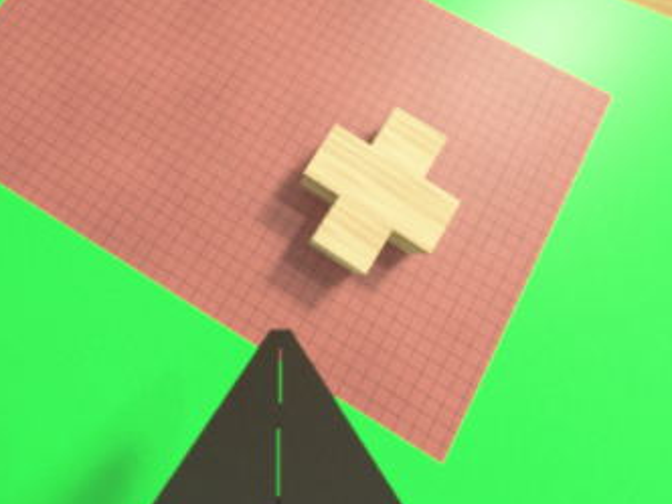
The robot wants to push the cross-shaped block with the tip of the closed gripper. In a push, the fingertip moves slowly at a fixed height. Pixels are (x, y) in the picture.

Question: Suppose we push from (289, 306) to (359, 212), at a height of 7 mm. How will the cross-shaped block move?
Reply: It slides along with almost no turn.

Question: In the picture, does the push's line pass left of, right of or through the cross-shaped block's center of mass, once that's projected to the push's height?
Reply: Through it

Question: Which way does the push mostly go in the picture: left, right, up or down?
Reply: up
